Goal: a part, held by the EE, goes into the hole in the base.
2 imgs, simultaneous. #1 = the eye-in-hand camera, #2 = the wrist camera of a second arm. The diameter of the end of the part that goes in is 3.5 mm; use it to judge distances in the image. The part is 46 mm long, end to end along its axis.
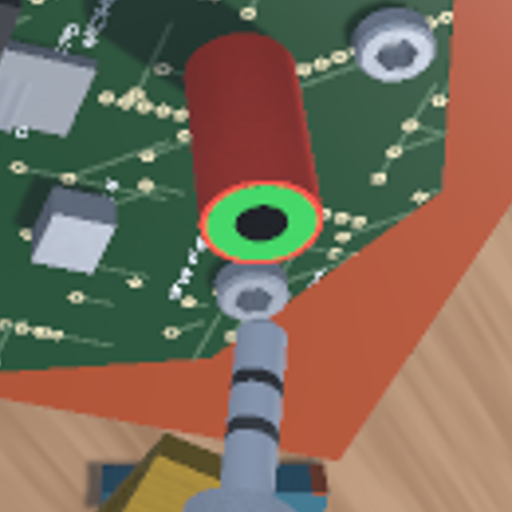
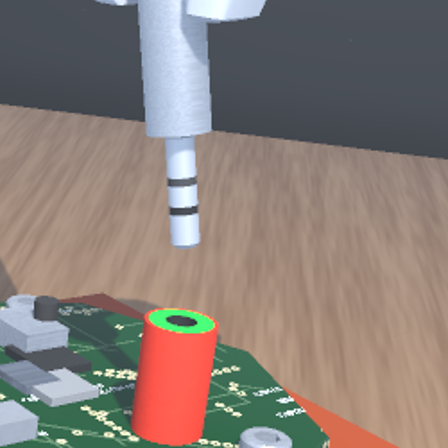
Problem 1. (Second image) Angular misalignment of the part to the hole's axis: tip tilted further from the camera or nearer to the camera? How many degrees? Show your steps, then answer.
If it were straight, the part would be seen about 73° from end-on
It's seen about 78° from end-on
Its tail end leans 78 - 73 = 5° further from the camera, so its tip points nearer to the camera
Answer: 5° nearer

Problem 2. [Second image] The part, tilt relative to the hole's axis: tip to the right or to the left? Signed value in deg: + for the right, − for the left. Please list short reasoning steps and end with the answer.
Tip at (185, 246)
20 mm back along its center line: (176, 81)
If it were straight, that would be at (208, 83)
The difference has a component of 32.4 px to the left
At about 8.5 px/mm, that's 32.4 / 8.5 = 3.8 mm
Its tail end leans asin(3.8 / 20) = 11° that way, so its tip points to the right
Answer: 11

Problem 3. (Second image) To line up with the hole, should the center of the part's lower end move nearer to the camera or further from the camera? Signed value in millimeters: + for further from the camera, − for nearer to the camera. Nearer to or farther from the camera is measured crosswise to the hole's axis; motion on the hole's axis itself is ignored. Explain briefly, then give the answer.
The second image: tip at (185, 246), hole at (181, 321)
The first image: tip at (262, 329), hole at (261, 223)
Let g be the gap along the axis, d the offset away from the second image's camera, and s the offset to the right in the second image
s ≈ -0.7 mm
In the second image it looks 9.2 mm out along the axis: 0.94 g + 0.34 d = 9.2
In the first image it looks 6.9 mm out along the axis: 0.78 g - 0.6 d - 0.21 s = 6.9
Solving: g = 9.4 mm, d = 1.0 mm
Answer: -1.0

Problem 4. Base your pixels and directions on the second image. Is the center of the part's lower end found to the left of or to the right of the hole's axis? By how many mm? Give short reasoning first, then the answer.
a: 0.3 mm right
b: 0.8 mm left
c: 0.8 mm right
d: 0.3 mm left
Tip at (185, 246), hole at (181, 321)
Gap along the axis ≈ 9.4 mm
Pushed straight in, it lands at (175, 318)
Its miss has a component of 6.0 px to the left
Scale that way ≈ 8.0 px/mm
Offset = 6.0 / 8.0 = 0.8 mm
Answer: b
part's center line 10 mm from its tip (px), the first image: (249, 464)
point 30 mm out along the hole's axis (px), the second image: (215, 80)
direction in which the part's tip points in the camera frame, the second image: [0.09, 0.95, 0.30]
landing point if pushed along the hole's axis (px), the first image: (247, 219)
